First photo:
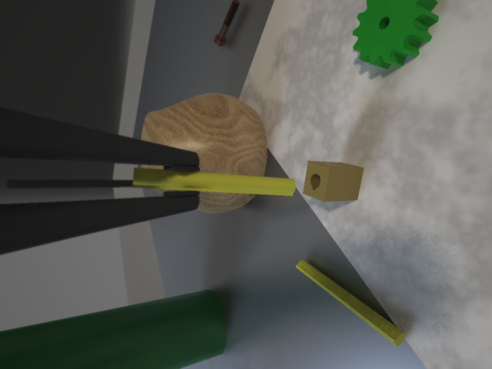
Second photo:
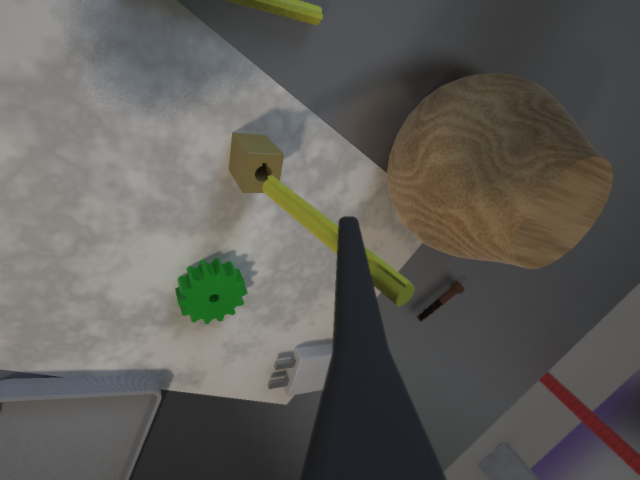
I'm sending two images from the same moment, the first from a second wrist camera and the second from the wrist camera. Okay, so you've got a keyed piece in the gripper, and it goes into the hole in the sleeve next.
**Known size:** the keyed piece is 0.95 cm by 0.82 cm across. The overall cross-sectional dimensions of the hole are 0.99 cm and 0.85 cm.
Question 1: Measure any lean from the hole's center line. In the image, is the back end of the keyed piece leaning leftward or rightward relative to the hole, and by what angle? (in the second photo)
Rightward, 12°
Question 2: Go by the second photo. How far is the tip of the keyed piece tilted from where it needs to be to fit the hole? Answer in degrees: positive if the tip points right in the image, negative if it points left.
-12°
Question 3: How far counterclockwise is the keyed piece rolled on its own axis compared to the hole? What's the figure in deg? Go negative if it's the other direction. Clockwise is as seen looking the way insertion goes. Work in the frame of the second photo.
13
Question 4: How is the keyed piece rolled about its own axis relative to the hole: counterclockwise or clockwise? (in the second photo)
Counterclockwise
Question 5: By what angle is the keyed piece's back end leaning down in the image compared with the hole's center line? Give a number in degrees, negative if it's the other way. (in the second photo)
4
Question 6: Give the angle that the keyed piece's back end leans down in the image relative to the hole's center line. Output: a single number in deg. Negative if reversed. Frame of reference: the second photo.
4
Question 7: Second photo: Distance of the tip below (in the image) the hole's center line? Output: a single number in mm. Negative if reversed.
-3.0
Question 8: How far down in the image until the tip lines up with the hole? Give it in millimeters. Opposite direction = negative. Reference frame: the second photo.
3.0
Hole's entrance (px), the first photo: [315, 180]
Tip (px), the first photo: [292, 186]
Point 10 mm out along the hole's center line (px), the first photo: [302, 180]
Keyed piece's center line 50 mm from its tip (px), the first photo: [203, 180]
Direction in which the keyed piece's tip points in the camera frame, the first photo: [0.94, 0.06, 0.33]
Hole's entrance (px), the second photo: [263, 173]
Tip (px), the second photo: [270, 186]
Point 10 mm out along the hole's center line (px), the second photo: [269, 182]
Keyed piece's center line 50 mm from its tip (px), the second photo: [340, 243]
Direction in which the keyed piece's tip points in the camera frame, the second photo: [-0.61, -0.50, 0.62]
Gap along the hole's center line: 19.9 mm
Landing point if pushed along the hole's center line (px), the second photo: [257, 169]
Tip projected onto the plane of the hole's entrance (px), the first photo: [318, 185]
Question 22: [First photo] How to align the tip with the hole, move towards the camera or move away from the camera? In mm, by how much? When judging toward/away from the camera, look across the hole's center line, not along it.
Away, 2.7 mm
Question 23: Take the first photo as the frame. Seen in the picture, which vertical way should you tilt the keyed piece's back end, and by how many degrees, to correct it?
Down, 4°
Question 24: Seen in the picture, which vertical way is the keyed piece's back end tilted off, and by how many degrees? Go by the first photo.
Up, 4°
